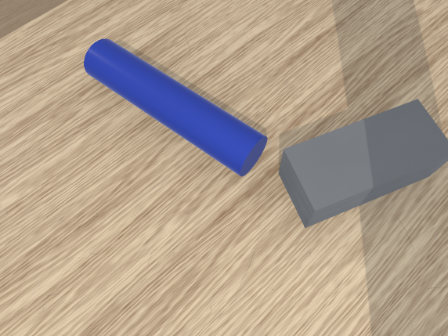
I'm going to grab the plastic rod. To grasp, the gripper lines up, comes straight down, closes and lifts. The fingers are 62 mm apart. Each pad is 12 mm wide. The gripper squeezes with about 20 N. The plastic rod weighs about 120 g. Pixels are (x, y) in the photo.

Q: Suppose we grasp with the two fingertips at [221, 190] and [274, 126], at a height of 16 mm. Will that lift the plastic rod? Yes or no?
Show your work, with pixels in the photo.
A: Way in: clear.
The fingers overlap it by 18 mm from their tips.
Width at the pads: 32 mm
Once gripped, the pads press on it head-on.
Weight: about 120 g
Center of mass: [172, 103], 73 mm horizontally from the middle of where it's gripped
The pads can hold that.
Answer: Yes
